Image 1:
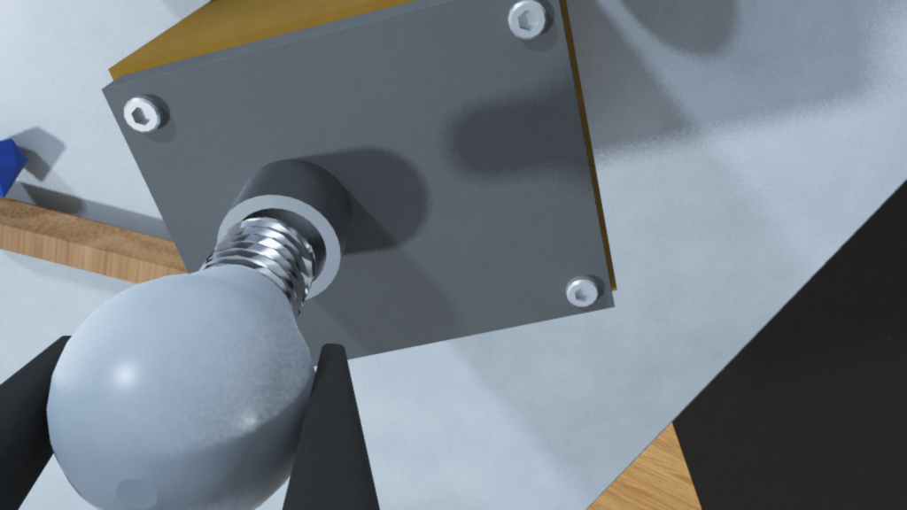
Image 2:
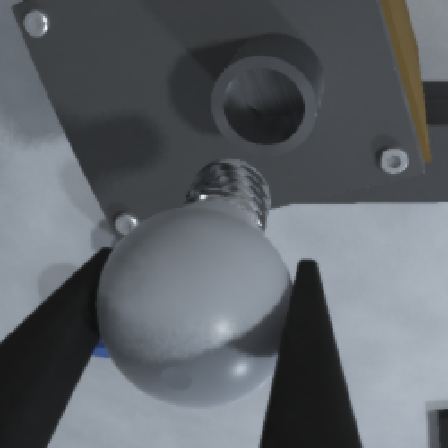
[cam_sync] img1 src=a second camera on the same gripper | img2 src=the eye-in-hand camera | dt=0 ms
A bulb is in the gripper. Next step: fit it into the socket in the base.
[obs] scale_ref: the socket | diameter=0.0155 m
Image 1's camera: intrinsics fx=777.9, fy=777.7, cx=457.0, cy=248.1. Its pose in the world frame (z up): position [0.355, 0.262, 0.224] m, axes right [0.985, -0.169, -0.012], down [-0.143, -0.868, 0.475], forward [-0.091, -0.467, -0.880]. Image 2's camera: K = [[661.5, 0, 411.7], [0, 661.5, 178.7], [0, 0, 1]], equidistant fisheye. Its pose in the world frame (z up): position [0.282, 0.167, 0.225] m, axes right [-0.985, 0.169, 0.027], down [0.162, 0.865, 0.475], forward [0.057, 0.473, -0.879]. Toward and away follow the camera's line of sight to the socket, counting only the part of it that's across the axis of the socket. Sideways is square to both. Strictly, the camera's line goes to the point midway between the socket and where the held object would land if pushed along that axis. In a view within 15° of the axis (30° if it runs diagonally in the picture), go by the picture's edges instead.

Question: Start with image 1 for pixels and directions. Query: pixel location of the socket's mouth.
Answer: (279, 250)

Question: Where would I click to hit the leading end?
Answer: (268, 259)

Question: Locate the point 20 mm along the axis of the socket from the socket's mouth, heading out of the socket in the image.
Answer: (248, 318)

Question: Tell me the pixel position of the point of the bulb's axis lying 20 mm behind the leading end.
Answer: (221, 343)

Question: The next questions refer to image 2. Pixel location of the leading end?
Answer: (231, 193)

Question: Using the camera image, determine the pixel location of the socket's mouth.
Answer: (263, 107)

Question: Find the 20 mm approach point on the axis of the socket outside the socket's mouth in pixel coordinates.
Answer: (241, 155)

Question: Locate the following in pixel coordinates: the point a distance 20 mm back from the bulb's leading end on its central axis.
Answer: (209, 262)

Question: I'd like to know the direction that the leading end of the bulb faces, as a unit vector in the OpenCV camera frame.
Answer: [-0.08, -0.47, 0.88]

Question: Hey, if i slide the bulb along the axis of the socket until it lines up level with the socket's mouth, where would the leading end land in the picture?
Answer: (251, 147)

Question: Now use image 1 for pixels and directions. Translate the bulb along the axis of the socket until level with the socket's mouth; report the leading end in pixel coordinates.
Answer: (293, 205)

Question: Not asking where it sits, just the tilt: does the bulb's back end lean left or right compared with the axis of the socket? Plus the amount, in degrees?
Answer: 2° left

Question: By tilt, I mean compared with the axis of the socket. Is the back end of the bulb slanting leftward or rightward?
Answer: It slants leftward.

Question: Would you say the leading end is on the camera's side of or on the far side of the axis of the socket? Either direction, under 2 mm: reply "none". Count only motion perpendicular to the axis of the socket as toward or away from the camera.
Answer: Camera's side
